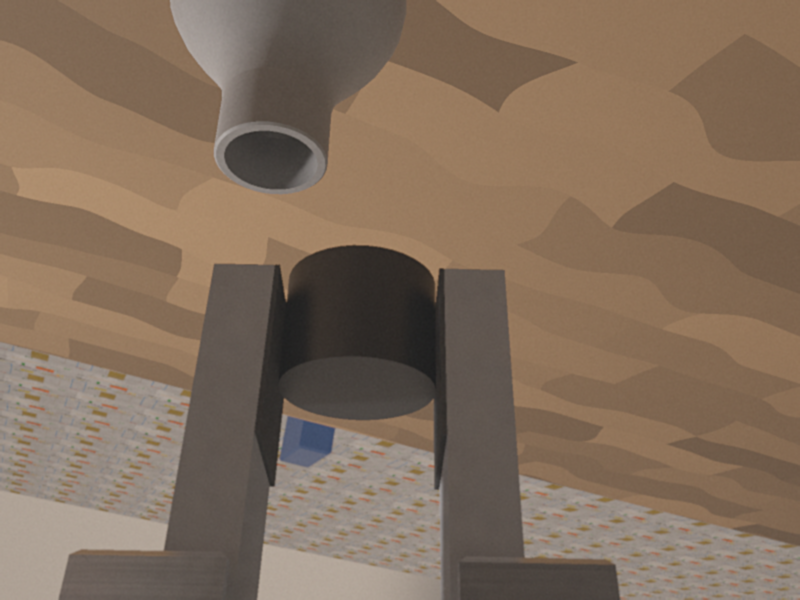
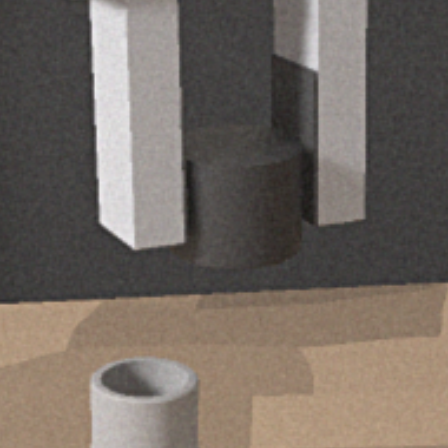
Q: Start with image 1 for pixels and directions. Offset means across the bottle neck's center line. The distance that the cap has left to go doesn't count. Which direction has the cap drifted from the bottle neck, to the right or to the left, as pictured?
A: It has drifted to the right.
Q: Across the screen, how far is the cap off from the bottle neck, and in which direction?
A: 17.9 mm to the right
